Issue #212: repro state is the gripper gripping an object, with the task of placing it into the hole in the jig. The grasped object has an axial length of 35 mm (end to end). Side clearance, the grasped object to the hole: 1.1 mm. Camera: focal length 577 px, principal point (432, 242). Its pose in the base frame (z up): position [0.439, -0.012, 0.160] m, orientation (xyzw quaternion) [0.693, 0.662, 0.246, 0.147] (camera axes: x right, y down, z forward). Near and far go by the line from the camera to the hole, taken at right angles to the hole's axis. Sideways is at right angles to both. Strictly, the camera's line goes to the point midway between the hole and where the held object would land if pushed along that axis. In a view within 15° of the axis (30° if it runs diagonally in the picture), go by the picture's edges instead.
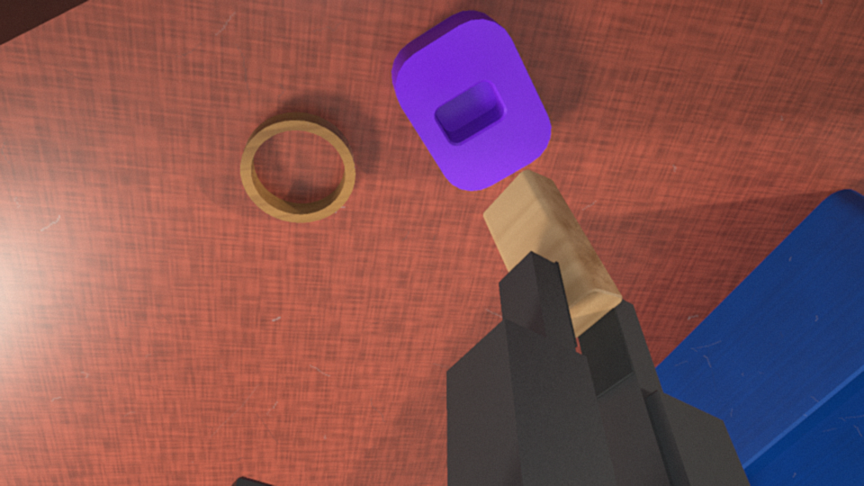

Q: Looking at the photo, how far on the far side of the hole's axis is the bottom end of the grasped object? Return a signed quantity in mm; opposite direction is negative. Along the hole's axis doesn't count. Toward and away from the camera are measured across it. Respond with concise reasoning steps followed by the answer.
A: Tip at (517, 198), hole at (470, 113)
Gap along the axis ≈ 44.0 mm
Pushed straight in, it lands at (477, 129)
Its miss has a component of 17.1 px away from the camera
Scale that way ≈ 3.12 px/mm
Offset = 17.1 / 3.12 = 5.5 mm
Answer: 5.5

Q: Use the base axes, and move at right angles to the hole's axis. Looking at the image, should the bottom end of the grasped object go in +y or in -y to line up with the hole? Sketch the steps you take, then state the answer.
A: Move right ≈ 0.6 mm, along [-0.51, 0.86, 0.00]
Move away from the camera ≈ -5.5 mm, along [0.86, 0.51, 0.00]
y: 0.6 × 0.86 + -5.5 × 0.51 = -2.3 mm
Answer: -y

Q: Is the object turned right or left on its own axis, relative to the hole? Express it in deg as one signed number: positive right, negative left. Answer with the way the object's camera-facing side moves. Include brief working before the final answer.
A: Across its tip, its midline runs from (495, 221) to (540, 173)
Matched to the hole, that would run from (486, 214) to (548, 181)
So it's rolled about 28° left
Answer: -28

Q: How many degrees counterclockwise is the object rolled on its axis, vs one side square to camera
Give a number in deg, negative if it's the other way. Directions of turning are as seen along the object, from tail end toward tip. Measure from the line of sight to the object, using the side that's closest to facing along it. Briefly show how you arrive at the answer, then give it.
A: Across its tip, its midline runs from (495, 221) to (540, 173)
Square to the camera, that would run from (486, 214) to (549, 181)
So it's rolled about 29° counterclockwise
Answer: 29

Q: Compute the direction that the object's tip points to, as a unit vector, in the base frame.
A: [-0.28, -0.12, -0.95]

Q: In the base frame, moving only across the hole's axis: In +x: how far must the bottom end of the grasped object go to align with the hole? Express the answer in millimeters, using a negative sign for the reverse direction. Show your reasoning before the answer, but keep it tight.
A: Move right ≈ 0.6 mm, along [-0.51, 0.86, 0.00]
Move away from the camera ≈ -5.5 mm, along [0.86, 0.51, 0.00]
x: 0.6 × -0.51 + -5.5 × 0.86 = -5.0 mm
Answer: -5.0

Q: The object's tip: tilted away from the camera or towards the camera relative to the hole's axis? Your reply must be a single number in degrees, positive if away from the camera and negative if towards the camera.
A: -18

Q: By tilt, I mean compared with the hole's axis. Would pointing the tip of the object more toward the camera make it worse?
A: Yes

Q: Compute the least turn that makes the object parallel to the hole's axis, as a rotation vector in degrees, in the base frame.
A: [7, -16, 0]

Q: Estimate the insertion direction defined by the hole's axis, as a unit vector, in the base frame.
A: [0.00, 0.00, -1.00]
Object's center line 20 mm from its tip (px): (551, 262)
